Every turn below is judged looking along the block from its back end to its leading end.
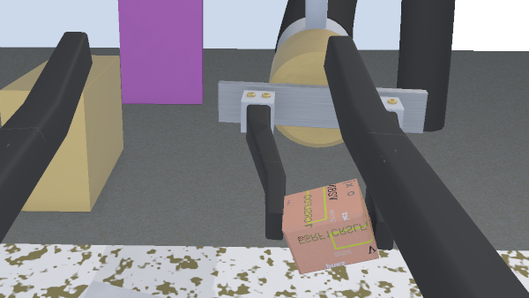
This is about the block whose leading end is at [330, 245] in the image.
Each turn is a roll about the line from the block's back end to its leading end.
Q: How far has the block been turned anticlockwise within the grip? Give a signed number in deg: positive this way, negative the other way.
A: -21
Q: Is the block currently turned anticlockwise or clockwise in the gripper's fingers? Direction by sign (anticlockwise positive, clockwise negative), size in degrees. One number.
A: -21
